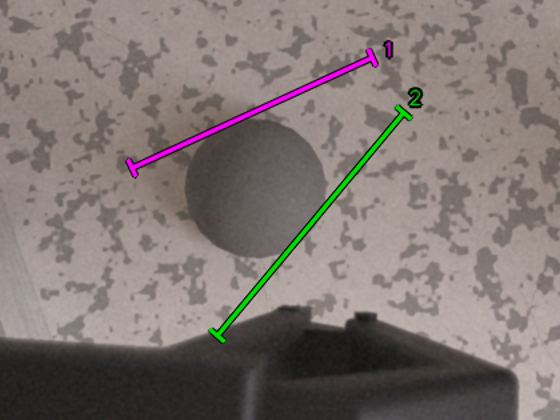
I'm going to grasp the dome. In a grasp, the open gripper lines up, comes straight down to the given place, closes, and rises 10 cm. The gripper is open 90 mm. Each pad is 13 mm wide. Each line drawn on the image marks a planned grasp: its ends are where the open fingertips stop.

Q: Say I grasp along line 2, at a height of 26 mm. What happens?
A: The fingers miss it, and close on air.
